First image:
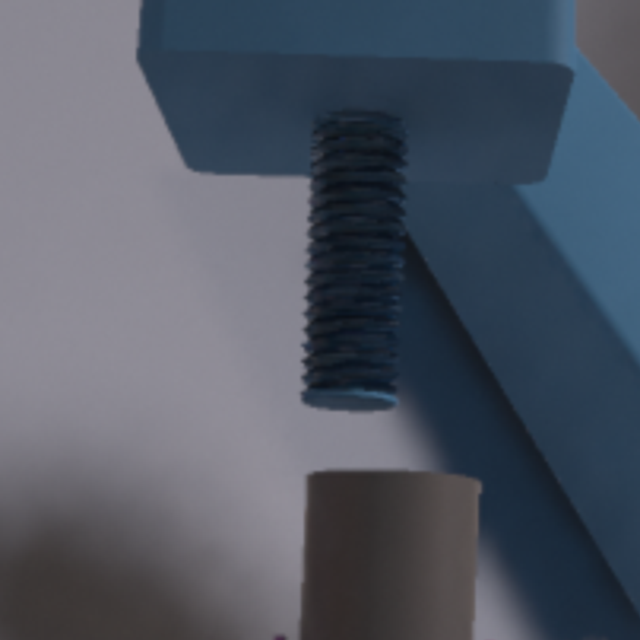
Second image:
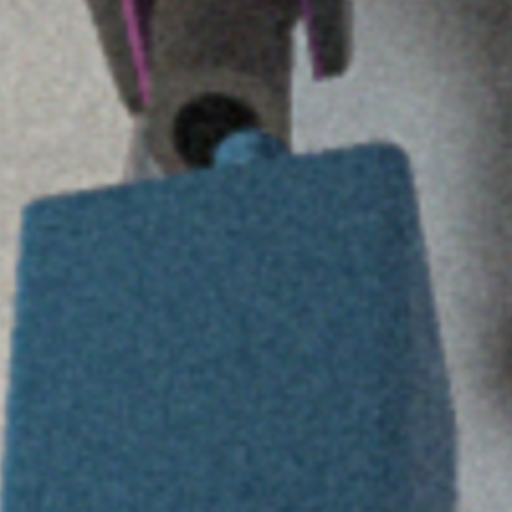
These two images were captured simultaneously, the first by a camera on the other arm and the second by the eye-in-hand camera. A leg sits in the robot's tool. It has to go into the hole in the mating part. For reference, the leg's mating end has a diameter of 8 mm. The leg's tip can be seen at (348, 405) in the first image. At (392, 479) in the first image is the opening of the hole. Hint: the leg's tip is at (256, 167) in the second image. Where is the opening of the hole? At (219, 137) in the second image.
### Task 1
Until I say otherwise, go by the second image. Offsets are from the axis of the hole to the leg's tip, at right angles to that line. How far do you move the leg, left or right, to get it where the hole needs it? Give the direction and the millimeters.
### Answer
4 mm left
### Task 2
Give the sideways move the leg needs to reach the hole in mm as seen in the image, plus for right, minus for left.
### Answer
-4 mm
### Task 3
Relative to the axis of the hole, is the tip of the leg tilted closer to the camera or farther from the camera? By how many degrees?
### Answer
0 deg
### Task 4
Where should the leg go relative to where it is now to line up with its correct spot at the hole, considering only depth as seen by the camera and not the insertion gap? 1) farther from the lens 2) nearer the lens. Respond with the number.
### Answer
1
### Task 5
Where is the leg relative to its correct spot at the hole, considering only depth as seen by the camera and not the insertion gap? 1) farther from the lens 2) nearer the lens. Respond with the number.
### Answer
2
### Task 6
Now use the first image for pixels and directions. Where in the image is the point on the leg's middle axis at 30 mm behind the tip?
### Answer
(364, 30)
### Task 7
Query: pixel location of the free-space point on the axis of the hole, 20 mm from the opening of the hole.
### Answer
(402, 227)
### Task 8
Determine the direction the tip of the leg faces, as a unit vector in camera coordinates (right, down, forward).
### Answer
[-0.04, 1.00, -0.05]
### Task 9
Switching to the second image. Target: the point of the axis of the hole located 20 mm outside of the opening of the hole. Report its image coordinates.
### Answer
(212, 277)
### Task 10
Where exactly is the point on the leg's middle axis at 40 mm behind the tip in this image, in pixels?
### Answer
(248, 480)
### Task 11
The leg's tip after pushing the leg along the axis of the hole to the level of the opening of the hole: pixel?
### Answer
(257, 129)
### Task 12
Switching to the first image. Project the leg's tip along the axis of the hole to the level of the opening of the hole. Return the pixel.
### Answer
(345, 477)
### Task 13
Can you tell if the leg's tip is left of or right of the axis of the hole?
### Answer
Left
